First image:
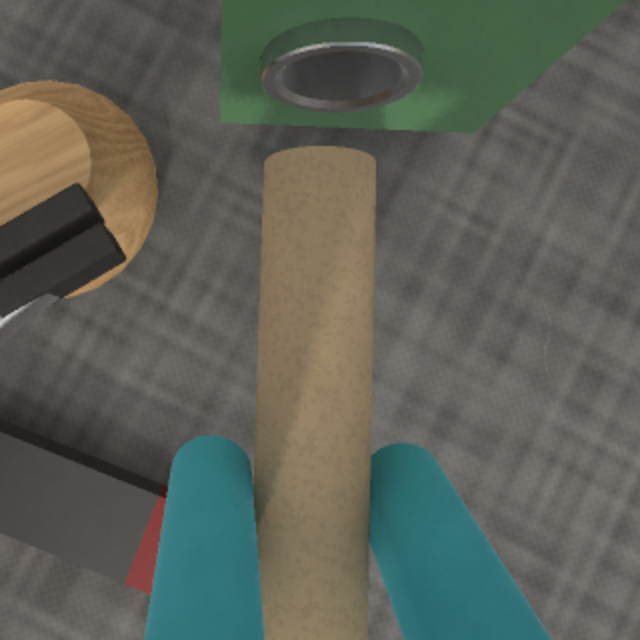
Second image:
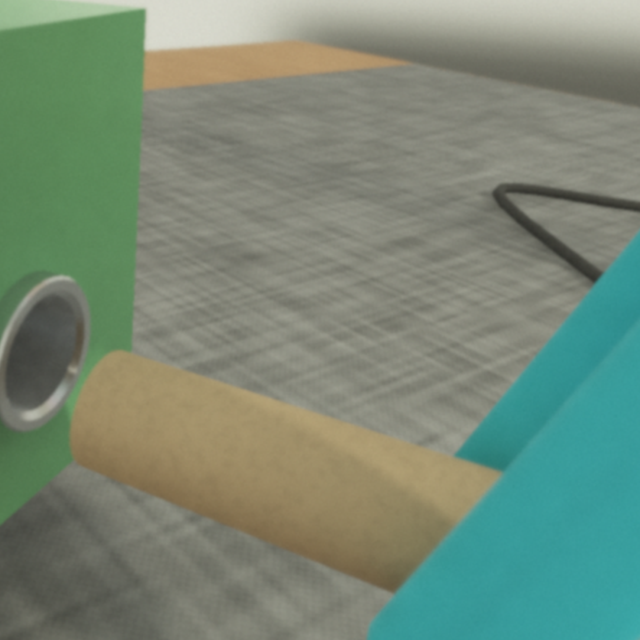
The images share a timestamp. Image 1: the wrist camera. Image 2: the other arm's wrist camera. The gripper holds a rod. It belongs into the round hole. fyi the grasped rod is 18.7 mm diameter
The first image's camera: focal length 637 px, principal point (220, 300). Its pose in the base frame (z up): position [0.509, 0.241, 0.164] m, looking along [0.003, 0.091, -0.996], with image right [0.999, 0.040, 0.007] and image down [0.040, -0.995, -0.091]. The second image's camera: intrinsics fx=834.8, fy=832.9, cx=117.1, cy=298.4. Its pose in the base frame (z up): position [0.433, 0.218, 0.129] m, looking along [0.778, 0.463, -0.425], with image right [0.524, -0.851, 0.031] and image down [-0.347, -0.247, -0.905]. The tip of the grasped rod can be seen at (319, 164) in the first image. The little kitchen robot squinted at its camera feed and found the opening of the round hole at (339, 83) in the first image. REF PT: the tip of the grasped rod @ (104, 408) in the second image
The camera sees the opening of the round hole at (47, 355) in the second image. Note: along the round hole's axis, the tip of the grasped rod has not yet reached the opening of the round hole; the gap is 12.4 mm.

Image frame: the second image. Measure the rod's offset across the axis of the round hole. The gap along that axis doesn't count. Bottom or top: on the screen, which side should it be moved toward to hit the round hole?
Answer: top

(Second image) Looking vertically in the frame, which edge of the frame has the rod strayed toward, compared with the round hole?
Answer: The bottom edge

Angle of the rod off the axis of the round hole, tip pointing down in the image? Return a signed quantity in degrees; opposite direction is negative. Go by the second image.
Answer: 0.0
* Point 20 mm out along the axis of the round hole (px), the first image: (337, 202)
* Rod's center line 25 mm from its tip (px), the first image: (315, 311)
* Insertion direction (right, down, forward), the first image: [0.04, -1.00, 0.09]
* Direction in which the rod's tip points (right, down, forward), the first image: [0.04, -1.00, 0.09]
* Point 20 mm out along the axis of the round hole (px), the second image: (156, 392)
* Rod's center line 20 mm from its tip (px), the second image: (223, 452)
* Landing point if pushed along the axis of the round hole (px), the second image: (38, 384)
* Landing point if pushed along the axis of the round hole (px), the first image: (321, 93)

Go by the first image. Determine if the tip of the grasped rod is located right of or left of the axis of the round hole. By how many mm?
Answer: Left, 3.0 mm
